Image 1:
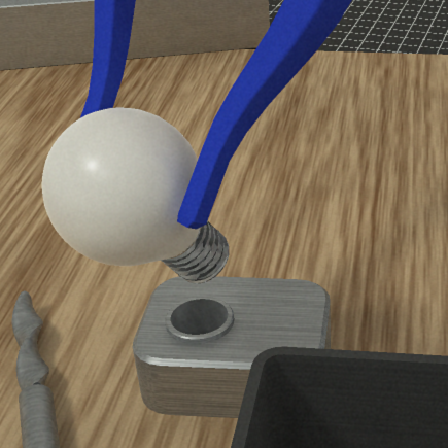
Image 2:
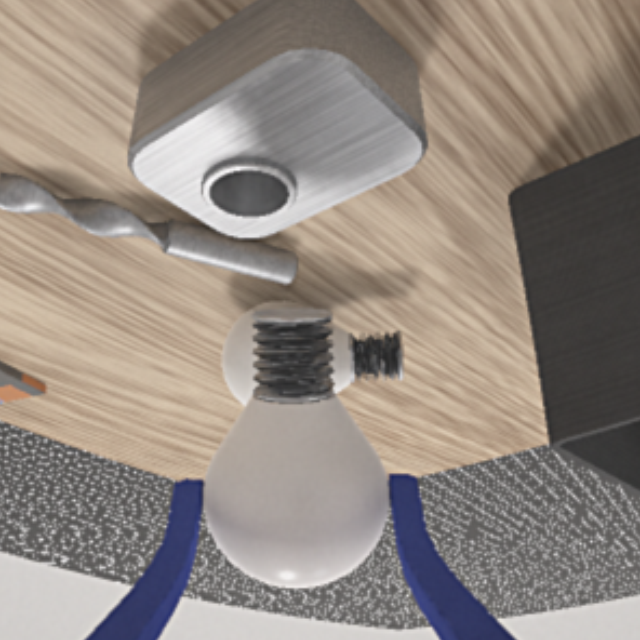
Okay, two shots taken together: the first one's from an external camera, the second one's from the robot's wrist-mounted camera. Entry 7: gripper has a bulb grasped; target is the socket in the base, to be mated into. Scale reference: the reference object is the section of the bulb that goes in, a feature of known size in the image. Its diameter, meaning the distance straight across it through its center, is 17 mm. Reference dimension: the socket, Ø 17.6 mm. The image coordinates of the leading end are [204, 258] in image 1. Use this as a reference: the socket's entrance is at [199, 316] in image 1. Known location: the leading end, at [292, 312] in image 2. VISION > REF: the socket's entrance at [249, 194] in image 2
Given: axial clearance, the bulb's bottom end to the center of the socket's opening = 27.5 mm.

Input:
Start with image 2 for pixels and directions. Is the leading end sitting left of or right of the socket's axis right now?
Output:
right
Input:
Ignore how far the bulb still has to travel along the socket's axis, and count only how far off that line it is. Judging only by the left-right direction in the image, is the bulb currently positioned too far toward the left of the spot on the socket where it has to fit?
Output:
No
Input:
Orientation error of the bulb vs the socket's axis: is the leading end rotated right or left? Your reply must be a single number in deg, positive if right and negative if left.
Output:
-2
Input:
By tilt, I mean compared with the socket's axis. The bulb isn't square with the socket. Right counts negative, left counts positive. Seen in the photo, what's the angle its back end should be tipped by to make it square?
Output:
2°
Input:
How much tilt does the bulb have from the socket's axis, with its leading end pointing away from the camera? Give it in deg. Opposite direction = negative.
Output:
-34
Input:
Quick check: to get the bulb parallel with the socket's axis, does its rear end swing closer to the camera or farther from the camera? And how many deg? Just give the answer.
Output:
34° closer
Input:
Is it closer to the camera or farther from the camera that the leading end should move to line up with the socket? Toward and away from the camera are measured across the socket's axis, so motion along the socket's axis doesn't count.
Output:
closer
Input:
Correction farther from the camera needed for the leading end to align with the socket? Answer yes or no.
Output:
no
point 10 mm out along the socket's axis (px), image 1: [196, 290]
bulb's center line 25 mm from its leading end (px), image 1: [156, 215]
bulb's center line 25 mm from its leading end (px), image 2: [294, 432]
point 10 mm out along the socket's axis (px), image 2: [247, 233]
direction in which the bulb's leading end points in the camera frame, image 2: [-0.01, -1.00, 0.05]
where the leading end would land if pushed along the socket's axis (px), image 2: [292, 200]
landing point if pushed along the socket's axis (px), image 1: [213, 333]
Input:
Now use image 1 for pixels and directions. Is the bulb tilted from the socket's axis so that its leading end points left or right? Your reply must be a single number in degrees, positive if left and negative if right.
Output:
-27
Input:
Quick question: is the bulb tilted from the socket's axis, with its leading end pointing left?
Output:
no
